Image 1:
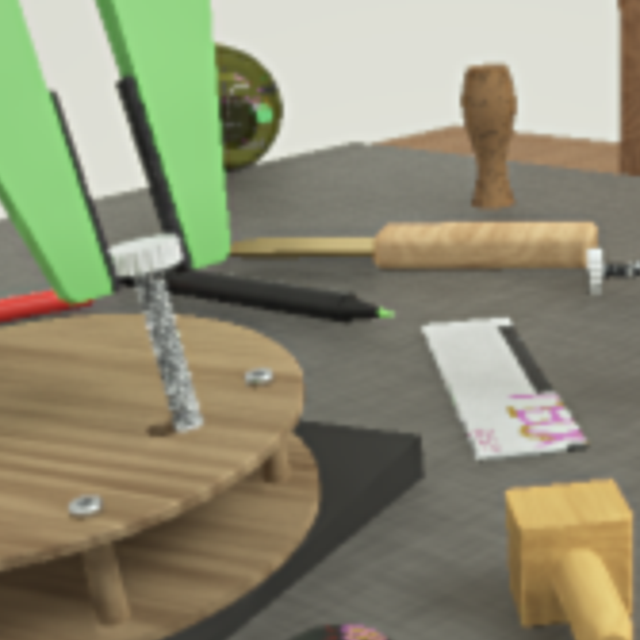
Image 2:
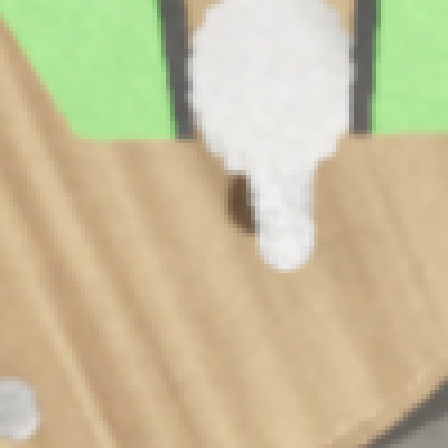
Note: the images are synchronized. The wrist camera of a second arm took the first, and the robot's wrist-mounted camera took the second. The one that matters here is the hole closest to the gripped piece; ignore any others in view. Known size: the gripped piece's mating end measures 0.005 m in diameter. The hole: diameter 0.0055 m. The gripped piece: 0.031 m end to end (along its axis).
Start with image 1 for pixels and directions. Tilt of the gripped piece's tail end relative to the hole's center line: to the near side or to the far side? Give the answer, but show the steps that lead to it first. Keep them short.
Leading end at [188, 426]
30 mm back along its center line: [141, 251]
If it were straight, that would be at [153, 254]
The difference has a component of 7.6 px to the far side
At about 1.87 px/mm, that's 7.6 / 1.87 = 4.1 mm
Its tail end leans asin(4.1 / 30) = 8° that way, so its leading end points to the near side
Final answer: Far side
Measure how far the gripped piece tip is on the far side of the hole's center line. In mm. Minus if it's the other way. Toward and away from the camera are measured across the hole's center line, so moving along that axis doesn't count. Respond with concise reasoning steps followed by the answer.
Image 1: leading end at [188, 426], hole at [164, 428]
Image 2: leading end at [286, 241], hole at [257, 198]
Let g be the gap along the axis, d the offset away from image 1's camera, and s the offset to the right in image 1
s ≈ 3.9 mm
In image 1 it looks -0.5 mm out along the axis: 0.92 g + 0.4 d = -0.5
In image 2 it looks -3.9 mm out along the axis: 0.23 g + 0.75 d - 0.62 s = -3.9
Solving: g = 0.4 mm, d = -2.1 mm
Final answer: -2.1
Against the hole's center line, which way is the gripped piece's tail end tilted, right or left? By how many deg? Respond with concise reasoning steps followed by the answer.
Leading end at [188, 426]
30 mm back along its center line: [141, 251]
If it were straight, that would be at [153, 254]
The difference has a component of 10.9 px left
At about 6.4 px/mm, that's 10.9 / 6.4 = 1.7 mm
Its tail end leans asin(1.7 / 30) = 3° that way, so its leading end points right
Final answer: Left, 3 deg
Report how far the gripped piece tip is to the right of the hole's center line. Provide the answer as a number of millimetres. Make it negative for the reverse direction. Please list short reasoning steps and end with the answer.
Leading end at [188, 426], hole at [164, 428]
Gap along the axis ≈ 0.4 mm
Pushed straight in, it lands at [189, 429]
Its miss has a component of 23.7 px right
Scale that way ≈ 6.04 px/mm
Offset = 23.7 / 6.04 = 3.9 mm
Final answer: 3.9
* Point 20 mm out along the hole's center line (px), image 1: [140, 317]
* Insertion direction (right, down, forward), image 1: [0.09, 0.87, 0.49]
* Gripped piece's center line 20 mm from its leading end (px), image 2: [277, 140]
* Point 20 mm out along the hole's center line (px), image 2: [241, 132]
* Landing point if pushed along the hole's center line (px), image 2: [286, 242]
